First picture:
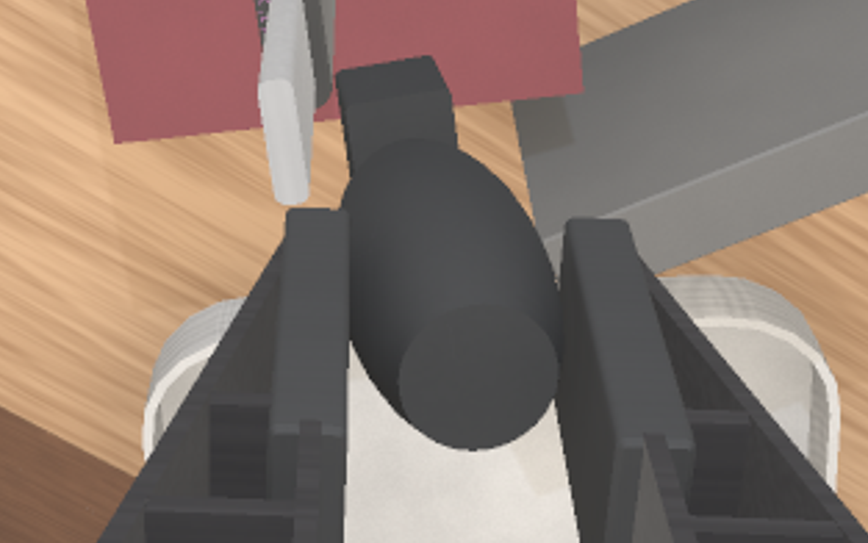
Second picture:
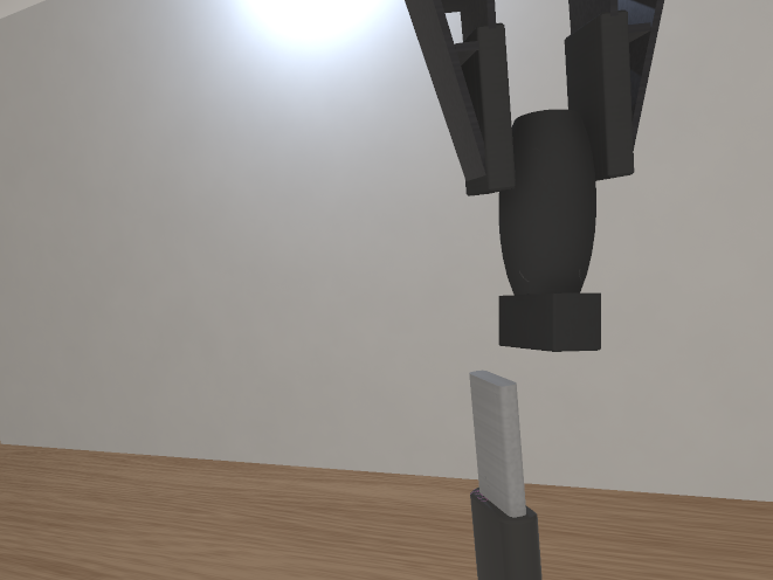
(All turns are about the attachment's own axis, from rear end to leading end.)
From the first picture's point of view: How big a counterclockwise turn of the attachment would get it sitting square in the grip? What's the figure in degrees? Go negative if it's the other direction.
-10
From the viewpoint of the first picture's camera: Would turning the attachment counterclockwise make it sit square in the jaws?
No
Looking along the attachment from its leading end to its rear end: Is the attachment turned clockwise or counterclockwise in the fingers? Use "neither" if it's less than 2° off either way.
Clockwise
